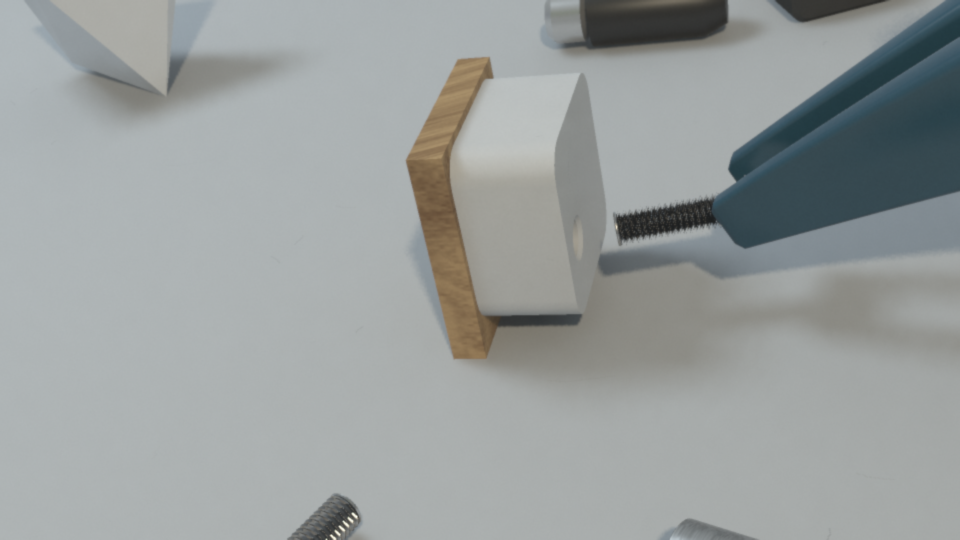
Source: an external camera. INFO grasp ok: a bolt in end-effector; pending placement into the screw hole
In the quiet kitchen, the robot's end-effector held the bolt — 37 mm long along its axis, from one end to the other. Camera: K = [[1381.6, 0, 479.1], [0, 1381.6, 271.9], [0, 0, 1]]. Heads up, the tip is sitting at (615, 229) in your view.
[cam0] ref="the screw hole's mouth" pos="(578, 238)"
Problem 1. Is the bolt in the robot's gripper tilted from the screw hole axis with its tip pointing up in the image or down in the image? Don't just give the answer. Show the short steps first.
Tip at (615, 229)
20 mm back along its center line: (707, 212)
If it were straight, that would be at (707, 225)
The difference has a component of 13.8 px up in the image
At about 4.64 px/mm, that's 13.8 / 4.64 = 3.0 mm
Its rear end leans asin(3.0 / 20) = 9° that way, so its tip points down in the image
Final answer: Down
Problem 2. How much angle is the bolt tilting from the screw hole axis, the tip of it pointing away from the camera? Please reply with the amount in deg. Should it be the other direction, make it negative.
-9
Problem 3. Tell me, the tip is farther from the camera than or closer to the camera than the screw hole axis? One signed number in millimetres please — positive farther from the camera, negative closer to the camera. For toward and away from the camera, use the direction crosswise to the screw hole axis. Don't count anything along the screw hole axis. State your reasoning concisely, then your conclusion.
Tip at (615, 229), screw hole at (578, 238)
Gap along the axis ≈ 7.8 mm
Pushed straight in, it lands at (580, 230)
Its miss has a component of 3.0 px farther from the camera
Scale that way ≈ 0.96 px/mm
Offset = 3.0 / 0.96 = 3.1 mm
Final answer: 3.1
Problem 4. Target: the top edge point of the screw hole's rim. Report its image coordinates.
(577, 218)
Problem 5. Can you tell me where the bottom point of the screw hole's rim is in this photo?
(578, 257)
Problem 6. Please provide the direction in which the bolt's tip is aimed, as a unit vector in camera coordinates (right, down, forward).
[-0.97, 0.18, 0.13]
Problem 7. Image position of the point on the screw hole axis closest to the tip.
(613, 237)
